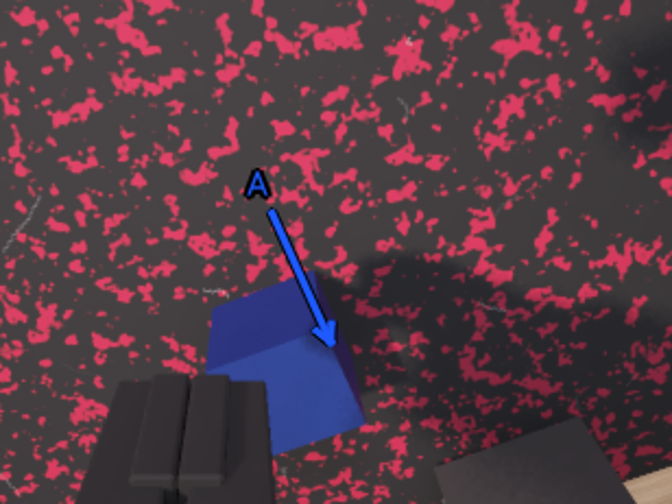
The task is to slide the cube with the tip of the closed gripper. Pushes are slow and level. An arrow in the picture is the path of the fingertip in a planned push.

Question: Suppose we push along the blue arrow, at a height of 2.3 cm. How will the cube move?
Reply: It slides, and turns clockwise by about 35° (seen from above).
